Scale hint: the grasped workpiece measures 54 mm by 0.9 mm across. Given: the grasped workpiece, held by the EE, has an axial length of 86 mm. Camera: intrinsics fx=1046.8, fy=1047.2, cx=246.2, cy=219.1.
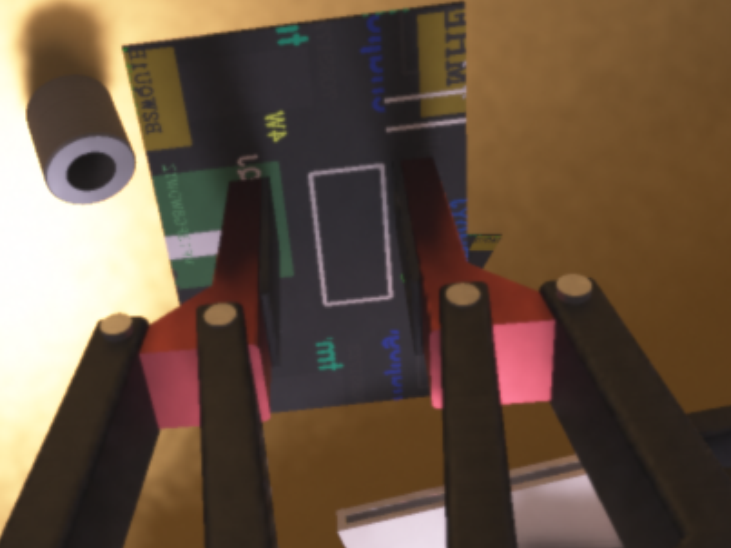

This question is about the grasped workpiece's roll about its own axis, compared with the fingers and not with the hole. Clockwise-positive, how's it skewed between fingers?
-2°
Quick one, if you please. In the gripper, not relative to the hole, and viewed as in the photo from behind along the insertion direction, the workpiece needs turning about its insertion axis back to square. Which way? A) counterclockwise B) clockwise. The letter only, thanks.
B
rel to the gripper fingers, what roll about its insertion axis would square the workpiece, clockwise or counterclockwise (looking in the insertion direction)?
clockwise
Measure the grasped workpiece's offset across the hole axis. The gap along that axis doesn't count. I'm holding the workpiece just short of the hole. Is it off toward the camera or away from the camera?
It's off away from the camera.
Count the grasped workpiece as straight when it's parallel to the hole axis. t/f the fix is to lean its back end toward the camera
false
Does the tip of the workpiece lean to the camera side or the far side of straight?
It leans to the far side, by 5°.
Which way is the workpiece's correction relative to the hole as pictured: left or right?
Right
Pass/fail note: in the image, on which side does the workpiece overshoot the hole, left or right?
Left
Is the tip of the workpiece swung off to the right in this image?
No.
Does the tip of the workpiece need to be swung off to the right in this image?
Yes.
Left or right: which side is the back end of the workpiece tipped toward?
Right
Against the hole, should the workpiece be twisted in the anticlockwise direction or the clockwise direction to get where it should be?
clockwise
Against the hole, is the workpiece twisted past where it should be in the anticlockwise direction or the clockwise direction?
anticlockwise
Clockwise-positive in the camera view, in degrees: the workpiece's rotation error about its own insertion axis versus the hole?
-2°
